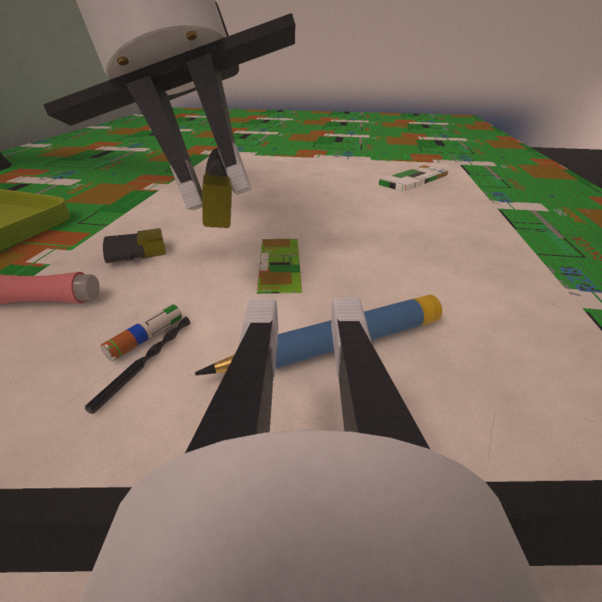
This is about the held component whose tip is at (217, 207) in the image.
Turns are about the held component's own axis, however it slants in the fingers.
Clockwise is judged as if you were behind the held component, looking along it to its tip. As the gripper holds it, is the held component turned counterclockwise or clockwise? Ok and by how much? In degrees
25° counterclockwise
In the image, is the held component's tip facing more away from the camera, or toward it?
toward
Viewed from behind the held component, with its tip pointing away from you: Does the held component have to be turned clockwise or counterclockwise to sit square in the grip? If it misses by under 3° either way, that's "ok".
clockwise
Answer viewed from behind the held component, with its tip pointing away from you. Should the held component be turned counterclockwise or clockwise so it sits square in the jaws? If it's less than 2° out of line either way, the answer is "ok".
clockwise
